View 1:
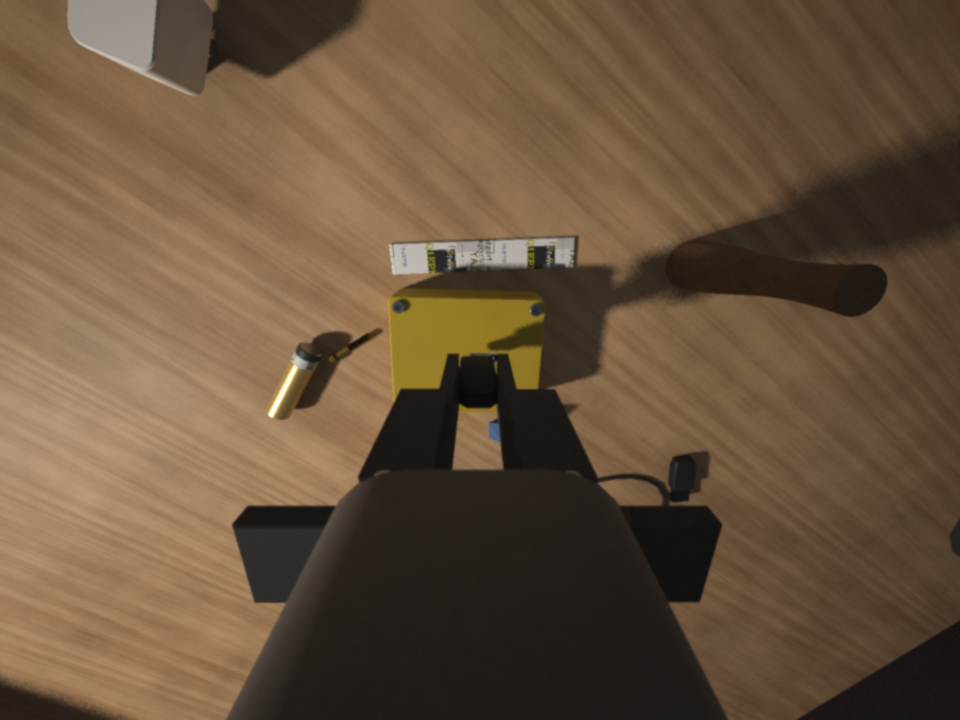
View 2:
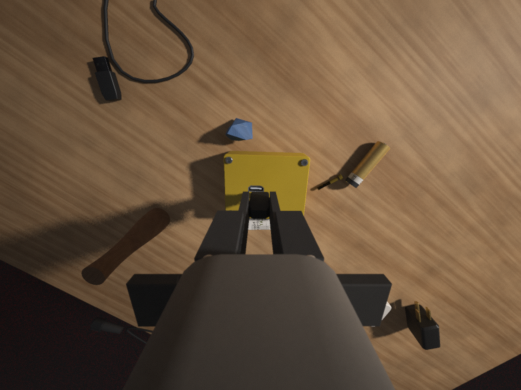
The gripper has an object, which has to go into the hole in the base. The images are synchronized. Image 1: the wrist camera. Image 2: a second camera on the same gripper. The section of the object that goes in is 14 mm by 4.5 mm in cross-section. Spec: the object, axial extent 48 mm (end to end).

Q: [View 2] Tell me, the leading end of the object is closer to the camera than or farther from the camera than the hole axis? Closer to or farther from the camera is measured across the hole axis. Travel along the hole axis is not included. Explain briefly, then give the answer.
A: View 2: tip at (260,193), hole at (256,188)
View 1: tip at (476,359), hole at (484,358)
Let g be the gap along the axis, d the offset away from view 2's camera, and s the offset to the right in view 2
s ≈ 4.6 mm
In view 2 it looks 4.4 mm out along the axis: 0.31 g + 0.95 d - 0.04 s = 4.4
In view 1 it looks -0.4 mm out along the axis: 0.34 g - 0.92 d - 0.21 s = -0.4
Solving: g = 7.8 mm, d = 2.3 mm
Answer: Farther
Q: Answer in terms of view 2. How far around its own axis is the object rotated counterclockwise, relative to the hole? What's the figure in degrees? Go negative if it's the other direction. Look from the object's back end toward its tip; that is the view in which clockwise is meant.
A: 1
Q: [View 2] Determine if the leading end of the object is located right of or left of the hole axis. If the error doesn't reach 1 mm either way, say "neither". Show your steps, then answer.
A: Tip at (260,193), hole at (256,188)
Gap along the axis ≈ 7.7 mm
Pushed straight in, it lands at (260,191)
Its miss has a component of 4.5 px right
Scale that way ≈ 0.99 px/mm
Offset = 4.5 / 0.99 = 4.5 mm
Answer: Right
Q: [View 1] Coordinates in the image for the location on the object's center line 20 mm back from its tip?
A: (477,373)
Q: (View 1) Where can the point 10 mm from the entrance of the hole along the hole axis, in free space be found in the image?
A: (484,365)
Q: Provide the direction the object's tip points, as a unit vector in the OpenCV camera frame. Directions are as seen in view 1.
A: [-0.02, -0.35, 0.94]
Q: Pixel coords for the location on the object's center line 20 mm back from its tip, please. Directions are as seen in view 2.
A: (259,201)
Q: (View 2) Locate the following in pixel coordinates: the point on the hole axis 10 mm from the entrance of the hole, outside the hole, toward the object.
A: (255,191)
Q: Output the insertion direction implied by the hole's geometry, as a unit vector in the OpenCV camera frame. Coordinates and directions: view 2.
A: [0.02, -0.33, 0.94]
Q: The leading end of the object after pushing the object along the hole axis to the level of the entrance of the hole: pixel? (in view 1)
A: (476,354)
